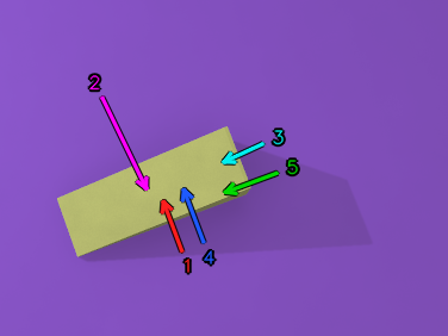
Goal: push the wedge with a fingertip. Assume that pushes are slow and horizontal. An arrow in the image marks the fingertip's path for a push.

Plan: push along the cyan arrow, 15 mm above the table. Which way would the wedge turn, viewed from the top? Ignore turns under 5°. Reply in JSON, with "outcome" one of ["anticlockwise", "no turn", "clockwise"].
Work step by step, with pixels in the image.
The push goes from [262, 144] to [224, 161].
In the image, it goes mostly left.
The center of mass is at [174, 185].
The push's line passes through the center of mass.
Pushing left, through the center of mass, slides it with almost no turn.
Answer: {"outcome": "no turn"}
